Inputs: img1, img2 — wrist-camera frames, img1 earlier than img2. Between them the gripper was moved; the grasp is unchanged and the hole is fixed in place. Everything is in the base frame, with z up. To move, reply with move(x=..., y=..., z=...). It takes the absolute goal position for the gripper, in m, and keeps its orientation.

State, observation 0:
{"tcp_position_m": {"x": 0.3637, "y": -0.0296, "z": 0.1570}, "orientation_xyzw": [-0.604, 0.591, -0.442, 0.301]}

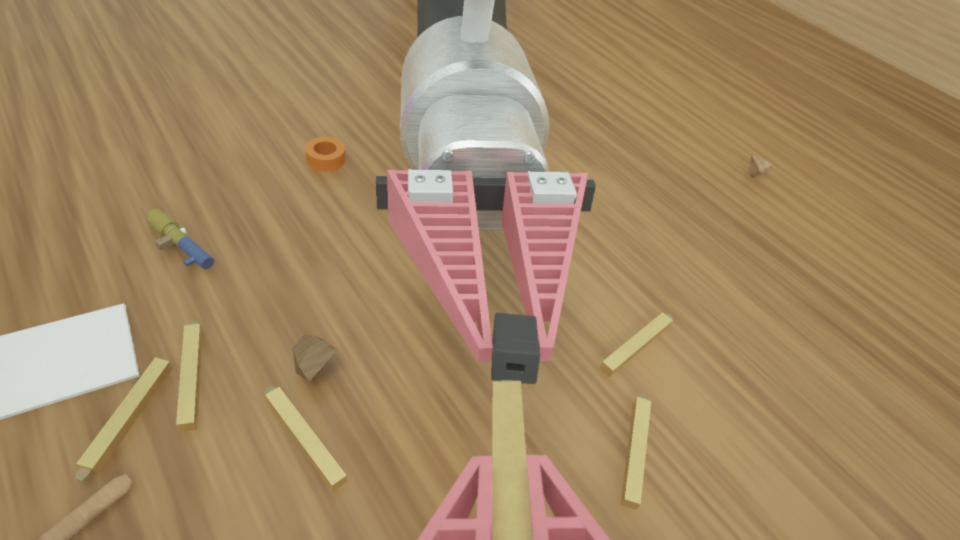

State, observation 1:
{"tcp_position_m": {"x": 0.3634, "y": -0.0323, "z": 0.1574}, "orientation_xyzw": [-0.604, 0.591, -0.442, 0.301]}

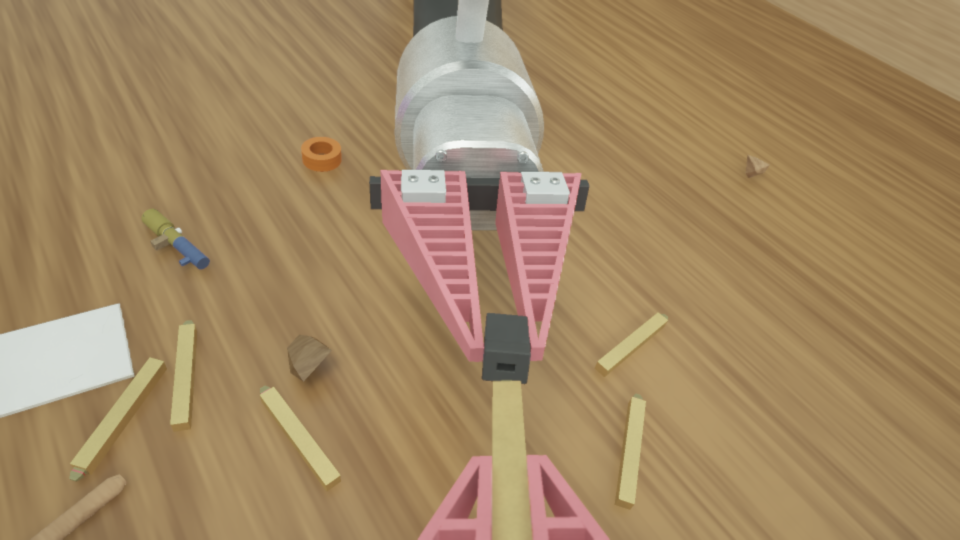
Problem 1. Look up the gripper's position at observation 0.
{"x": 0.3637, "y": -0.0296, "z": 0.1570}

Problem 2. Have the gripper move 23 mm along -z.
move(x=0.3634, y=-0.0323, z=0.1344)

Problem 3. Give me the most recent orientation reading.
[-0.604, 0.591, -0.442, 0.301]
